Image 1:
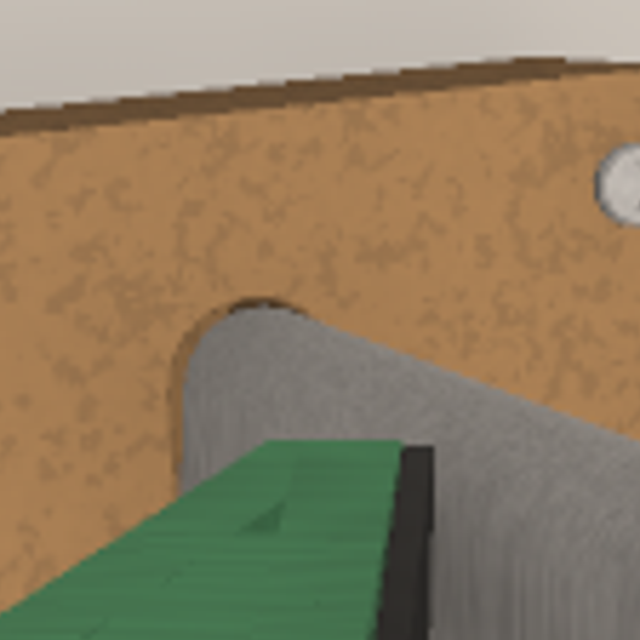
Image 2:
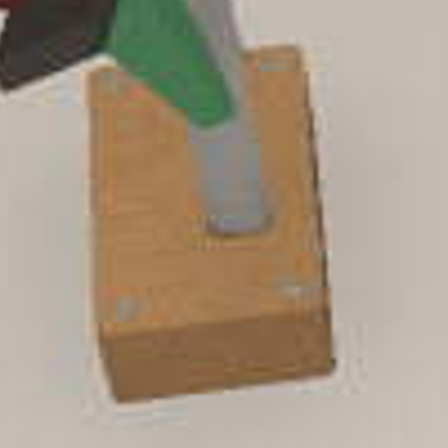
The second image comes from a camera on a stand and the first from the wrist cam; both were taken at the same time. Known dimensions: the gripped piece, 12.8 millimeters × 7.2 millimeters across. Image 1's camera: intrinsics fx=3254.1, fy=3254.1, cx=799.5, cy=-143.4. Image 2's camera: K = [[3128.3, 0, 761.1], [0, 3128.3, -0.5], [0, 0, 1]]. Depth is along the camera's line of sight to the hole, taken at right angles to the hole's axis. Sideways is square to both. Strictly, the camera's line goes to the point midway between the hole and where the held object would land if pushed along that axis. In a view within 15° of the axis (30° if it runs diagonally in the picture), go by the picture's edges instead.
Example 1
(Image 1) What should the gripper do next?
Roll the gripped piece 6 degrees counterclockwise, as seen from its rear end. Then slide it straight in.
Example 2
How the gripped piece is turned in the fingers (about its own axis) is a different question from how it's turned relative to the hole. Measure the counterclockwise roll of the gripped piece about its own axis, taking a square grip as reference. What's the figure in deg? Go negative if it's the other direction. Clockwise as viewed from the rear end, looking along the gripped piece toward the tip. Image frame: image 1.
0
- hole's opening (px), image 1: (260, 444)
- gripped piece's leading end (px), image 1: (259, 445)
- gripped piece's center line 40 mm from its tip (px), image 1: (532, 594)
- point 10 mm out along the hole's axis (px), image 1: (313, 474)
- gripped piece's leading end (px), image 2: (239, 218)
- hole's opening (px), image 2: (239, 219)
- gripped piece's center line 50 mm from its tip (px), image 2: (206, 54)
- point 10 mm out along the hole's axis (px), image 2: (233, 188)
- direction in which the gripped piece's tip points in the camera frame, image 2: [0.00, 0.67, 0.74]
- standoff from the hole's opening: 0.3 mm
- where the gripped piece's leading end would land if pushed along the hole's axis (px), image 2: (239, 219)
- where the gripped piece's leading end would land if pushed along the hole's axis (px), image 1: (257, 444)
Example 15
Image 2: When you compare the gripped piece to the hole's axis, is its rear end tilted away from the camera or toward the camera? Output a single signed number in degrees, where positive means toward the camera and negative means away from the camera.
0
